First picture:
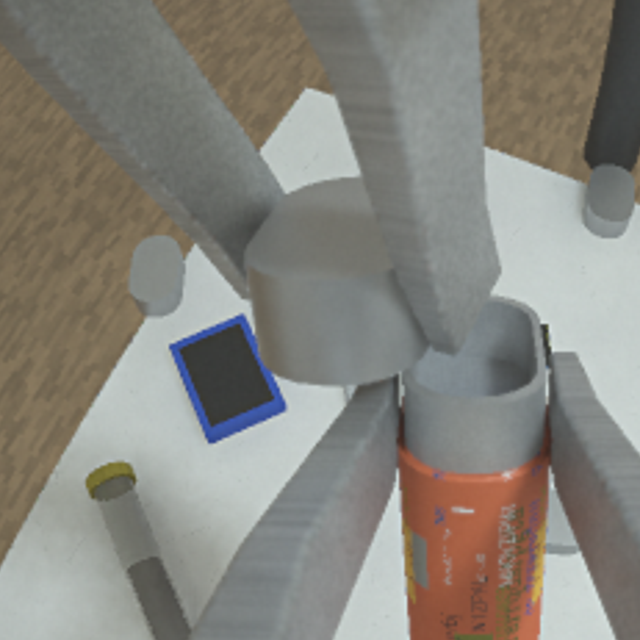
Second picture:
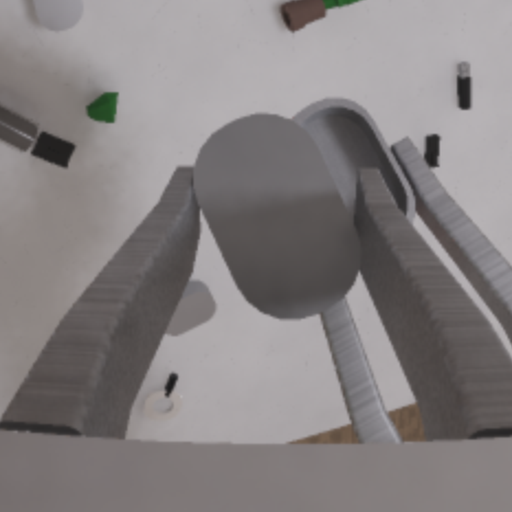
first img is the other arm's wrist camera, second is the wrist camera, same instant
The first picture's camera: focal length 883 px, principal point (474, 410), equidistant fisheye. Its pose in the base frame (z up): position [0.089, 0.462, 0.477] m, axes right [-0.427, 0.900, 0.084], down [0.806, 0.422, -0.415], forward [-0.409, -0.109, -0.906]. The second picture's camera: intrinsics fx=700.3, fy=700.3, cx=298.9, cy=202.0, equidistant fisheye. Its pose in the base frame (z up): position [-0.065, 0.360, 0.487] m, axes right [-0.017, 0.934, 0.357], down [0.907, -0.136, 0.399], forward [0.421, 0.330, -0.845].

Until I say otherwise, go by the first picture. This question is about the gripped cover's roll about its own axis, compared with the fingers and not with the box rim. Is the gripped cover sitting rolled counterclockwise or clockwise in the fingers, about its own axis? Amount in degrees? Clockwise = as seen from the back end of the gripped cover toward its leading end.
counterclockwise, 25 deg
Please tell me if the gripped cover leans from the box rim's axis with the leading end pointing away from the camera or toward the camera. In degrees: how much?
away, 2 deg
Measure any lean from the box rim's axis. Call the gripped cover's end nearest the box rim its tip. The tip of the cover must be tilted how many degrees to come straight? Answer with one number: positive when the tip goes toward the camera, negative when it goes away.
+2°
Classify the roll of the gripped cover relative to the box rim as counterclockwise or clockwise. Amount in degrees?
clockwise, 4 deg
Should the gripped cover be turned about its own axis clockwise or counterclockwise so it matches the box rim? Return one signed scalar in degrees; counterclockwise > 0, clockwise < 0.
4
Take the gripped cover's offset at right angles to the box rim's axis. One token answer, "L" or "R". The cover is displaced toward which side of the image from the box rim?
L
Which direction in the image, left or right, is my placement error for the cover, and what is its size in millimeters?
Left, 22.9 mm
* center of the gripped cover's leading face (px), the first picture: (354, 316)
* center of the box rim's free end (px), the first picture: (474, 343)
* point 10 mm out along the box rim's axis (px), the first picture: (474, 296)
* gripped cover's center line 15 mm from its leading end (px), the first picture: (348, 245)
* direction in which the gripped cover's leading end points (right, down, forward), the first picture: [0.01, 0.83, 0.56]
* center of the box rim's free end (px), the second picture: (350, 176)
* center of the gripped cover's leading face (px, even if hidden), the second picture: (277, 216)
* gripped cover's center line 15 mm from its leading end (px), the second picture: (277, 216)
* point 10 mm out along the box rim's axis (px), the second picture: (354, 172)
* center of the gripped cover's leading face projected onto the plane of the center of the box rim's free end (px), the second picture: (277, 216)
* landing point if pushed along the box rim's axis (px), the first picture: (356, 344)
